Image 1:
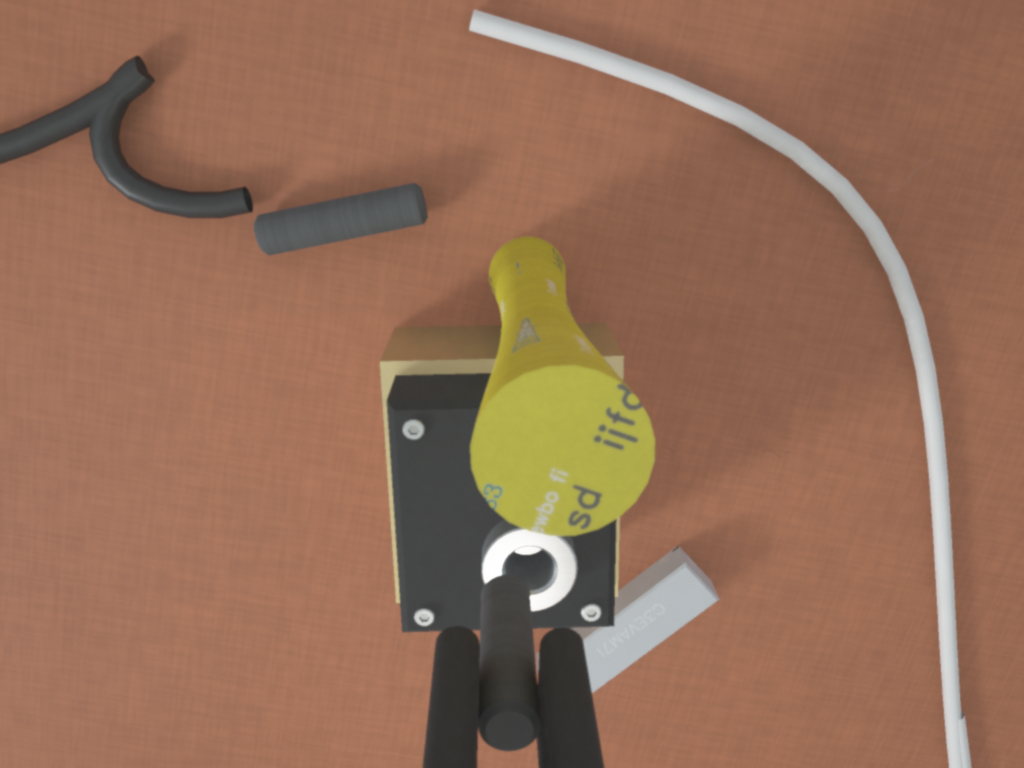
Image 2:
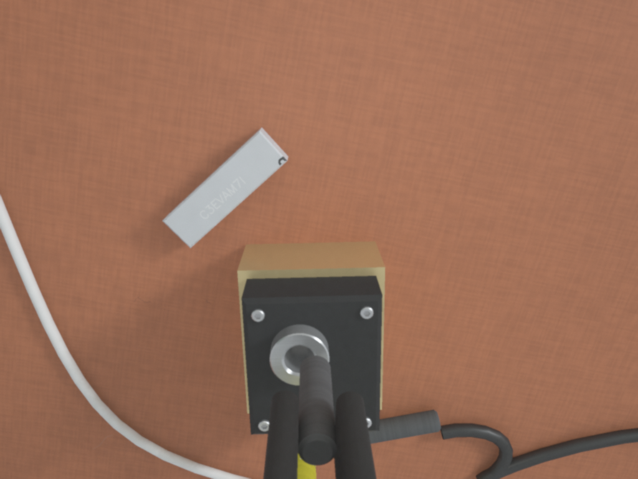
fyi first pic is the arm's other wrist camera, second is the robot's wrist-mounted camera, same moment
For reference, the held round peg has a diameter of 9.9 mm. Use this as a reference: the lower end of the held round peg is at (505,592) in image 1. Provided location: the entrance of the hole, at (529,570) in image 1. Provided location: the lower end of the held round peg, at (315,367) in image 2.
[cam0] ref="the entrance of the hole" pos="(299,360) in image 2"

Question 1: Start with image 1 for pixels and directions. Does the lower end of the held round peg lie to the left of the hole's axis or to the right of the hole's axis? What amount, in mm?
5.2 mm left
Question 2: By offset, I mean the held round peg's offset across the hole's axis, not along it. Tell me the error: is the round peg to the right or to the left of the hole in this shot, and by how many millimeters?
To the left, 5.2 millimeters
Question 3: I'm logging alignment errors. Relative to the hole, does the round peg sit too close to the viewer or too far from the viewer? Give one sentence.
It sits too far from the viewer.
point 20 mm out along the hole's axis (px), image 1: (534,626)
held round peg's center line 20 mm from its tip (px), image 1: (507,653)
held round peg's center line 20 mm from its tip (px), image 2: (316,404)
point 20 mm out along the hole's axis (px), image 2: (298,395)
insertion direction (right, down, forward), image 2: [-0.02, -0.32, 0.95]
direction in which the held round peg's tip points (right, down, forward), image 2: [-0.02, -0.32, 0.95]
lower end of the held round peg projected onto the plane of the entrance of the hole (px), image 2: (314,357)
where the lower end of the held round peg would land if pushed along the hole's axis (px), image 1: (505,576)
